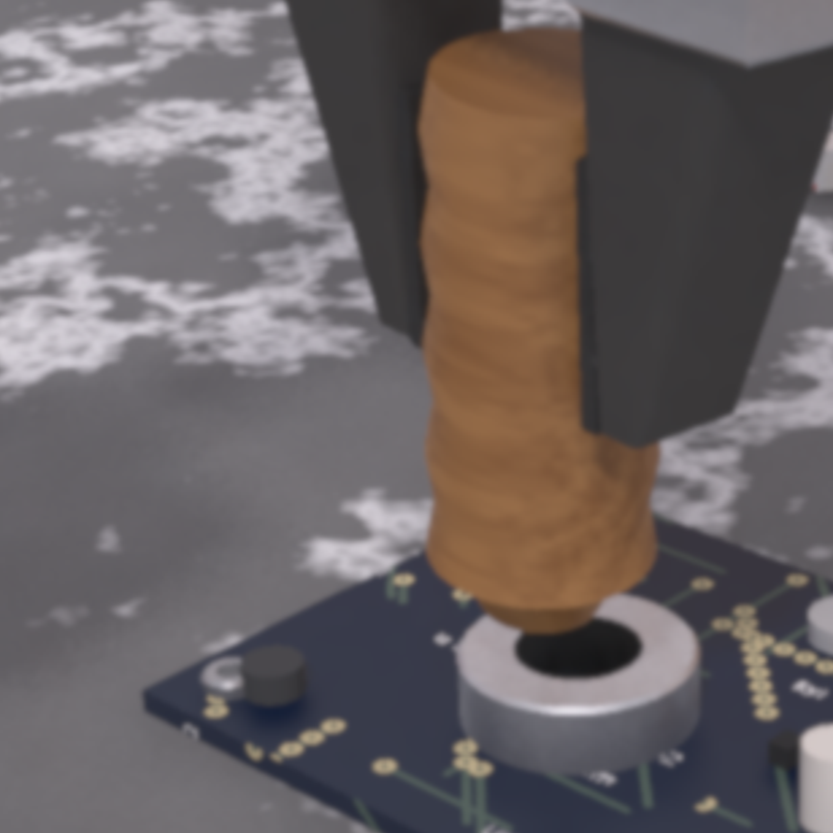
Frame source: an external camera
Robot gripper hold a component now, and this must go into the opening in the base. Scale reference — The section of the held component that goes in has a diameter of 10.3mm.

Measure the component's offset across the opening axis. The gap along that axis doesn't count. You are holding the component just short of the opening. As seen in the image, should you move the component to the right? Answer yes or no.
Yes
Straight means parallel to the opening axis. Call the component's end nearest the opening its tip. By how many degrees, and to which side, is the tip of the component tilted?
2° to the left
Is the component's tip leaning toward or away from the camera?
It's leaning away from the camera.
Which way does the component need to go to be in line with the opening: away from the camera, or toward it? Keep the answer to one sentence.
It needs to go away from the camera.
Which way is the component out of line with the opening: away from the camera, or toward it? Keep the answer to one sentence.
It is out of line toward the camera.
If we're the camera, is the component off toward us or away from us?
toward us
